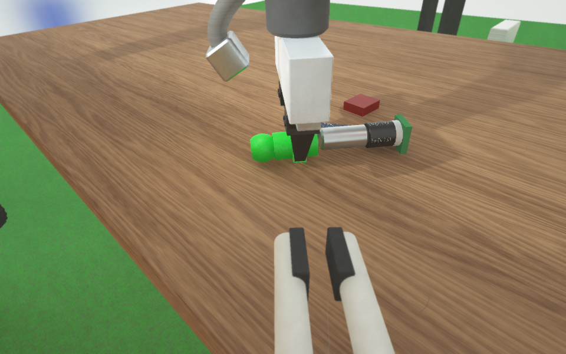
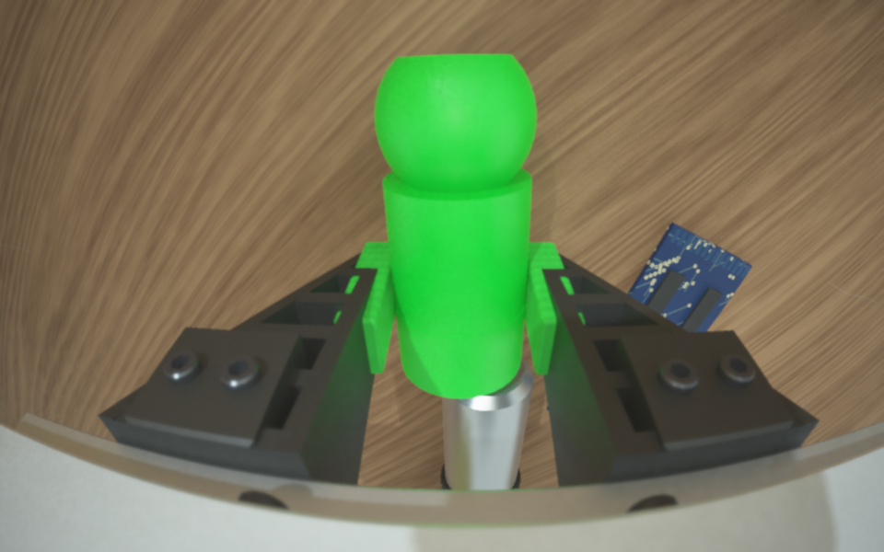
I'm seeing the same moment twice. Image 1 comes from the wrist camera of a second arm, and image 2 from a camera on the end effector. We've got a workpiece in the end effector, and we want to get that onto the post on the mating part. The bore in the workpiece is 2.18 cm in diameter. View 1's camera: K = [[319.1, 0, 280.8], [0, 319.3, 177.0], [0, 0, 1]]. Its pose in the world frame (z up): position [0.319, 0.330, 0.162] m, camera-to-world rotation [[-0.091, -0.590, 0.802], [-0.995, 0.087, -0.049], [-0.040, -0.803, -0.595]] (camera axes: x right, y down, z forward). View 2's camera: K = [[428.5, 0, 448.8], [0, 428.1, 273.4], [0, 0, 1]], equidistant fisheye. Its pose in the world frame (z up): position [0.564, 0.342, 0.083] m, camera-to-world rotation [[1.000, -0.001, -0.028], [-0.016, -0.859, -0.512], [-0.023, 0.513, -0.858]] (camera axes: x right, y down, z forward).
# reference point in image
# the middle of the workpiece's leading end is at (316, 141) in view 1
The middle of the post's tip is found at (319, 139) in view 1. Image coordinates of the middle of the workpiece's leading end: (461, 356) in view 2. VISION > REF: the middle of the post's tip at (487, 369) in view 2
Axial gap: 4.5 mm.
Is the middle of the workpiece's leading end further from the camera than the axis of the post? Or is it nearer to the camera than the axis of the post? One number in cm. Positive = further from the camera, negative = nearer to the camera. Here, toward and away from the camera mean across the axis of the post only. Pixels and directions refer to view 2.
-0.12

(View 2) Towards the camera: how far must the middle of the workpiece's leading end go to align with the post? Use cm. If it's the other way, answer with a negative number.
-0.12

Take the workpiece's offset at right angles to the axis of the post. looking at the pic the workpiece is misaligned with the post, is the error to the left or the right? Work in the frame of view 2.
to the left

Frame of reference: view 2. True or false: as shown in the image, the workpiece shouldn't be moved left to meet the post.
True

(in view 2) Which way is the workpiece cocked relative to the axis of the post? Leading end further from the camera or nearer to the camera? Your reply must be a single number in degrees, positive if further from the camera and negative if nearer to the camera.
-2

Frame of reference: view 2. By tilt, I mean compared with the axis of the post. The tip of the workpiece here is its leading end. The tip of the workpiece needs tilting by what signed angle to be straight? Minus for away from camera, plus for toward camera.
-2°

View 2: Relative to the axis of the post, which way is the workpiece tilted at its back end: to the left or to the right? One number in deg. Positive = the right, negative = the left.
-1
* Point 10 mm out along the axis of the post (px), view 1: (308, 140)
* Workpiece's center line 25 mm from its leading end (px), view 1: (288, 145)
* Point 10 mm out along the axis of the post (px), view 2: (489, 333)
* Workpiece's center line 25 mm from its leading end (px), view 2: (458, 247)
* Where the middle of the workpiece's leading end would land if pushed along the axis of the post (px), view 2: (461, 372)
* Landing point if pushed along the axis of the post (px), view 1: (321, 141)

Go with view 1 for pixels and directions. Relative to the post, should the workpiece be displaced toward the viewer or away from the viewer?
Away from the viewer

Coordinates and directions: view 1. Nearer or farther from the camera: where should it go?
farther
